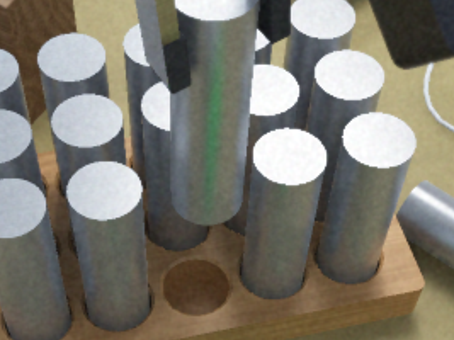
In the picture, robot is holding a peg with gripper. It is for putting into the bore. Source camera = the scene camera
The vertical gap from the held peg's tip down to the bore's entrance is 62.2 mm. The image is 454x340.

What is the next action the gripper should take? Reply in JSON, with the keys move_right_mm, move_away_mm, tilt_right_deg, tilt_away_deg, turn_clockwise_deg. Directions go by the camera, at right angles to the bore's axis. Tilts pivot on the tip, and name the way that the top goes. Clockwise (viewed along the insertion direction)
{"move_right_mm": -3.8, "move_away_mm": -2.2, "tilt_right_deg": 0, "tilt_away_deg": -1, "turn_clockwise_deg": 0}

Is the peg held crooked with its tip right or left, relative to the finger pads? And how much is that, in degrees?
Left, 7°
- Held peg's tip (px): [206, 197]
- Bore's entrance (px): [196, 285]
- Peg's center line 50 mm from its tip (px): [210, 107]
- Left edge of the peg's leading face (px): [171, 196]
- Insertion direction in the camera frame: [0.00, 0.49, 0.87]
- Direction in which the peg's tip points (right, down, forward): [0.00, 0.51, 0.86]
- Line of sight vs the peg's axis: 40°
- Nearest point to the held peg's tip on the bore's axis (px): [197, 201]
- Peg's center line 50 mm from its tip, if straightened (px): [209, 109]
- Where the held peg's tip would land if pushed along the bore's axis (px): [204, 281]
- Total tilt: 1°
